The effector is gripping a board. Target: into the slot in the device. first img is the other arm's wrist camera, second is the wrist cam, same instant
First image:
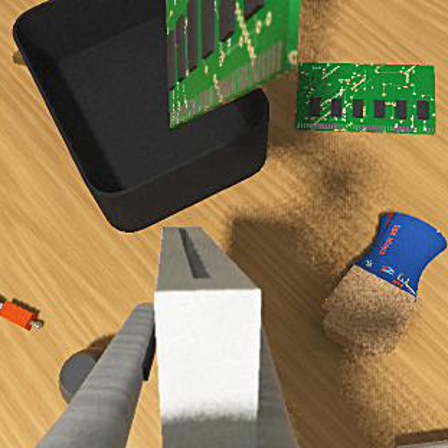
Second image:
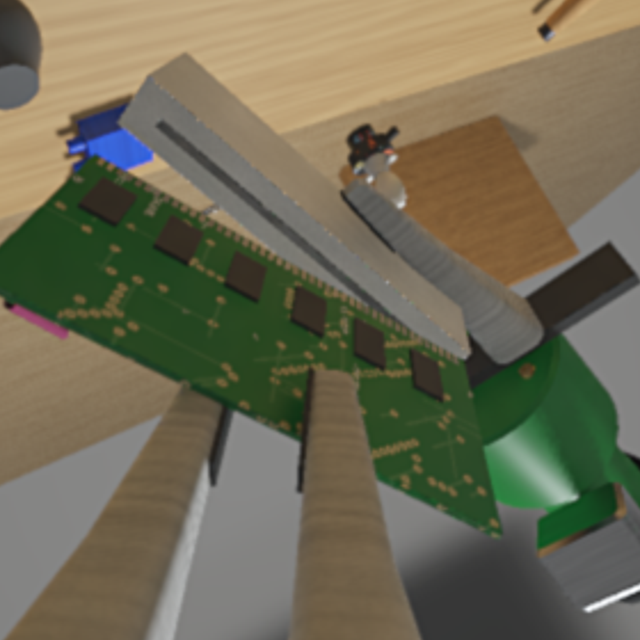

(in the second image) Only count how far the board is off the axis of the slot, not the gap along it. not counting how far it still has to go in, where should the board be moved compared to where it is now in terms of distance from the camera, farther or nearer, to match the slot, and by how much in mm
farther, 7.1 mm

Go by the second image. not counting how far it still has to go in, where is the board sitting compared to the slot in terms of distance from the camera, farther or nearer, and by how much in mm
nearer, 7.1 mm

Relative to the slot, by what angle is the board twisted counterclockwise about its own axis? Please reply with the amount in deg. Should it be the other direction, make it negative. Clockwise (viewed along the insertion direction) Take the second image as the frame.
+10

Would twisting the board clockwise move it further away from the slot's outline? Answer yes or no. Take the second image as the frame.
No

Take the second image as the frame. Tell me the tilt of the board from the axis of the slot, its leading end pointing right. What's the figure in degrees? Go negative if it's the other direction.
-2

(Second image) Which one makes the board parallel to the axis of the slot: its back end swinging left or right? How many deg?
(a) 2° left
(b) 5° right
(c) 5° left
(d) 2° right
a

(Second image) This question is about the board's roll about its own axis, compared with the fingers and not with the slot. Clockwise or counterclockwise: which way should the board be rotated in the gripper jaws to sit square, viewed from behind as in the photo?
Counterclockwise

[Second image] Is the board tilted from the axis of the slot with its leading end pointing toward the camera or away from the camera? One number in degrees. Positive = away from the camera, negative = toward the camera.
-1

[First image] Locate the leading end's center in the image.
[208, 110]

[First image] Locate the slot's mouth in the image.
[188, 243]

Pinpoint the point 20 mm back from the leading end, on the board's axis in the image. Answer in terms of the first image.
[207, 6]

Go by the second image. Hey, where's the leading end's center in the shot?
[291, 266]

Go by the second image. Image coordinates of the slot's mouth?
[304, 245]

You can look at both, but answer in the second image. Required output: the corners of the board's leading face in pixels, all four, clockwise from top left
[106, 158], [455, 355], [451, 359], [103, 165]

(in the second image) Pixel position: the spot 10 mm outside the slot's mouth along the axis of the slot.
[300, 261]

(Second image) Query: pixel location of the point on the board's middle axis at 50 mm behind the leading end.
[267, 404]

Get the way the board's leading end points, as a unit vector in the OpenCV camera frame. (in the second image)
[0.07, -0.60, 0.80]

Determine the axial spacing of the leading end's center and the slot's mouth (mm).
30.2 mm

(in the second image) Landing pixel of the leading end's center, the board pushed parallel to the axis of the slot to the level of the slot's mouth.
[305, 218]

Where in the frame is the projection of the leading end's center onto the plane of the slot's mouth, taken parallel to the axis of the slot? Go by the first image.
[208, 241]
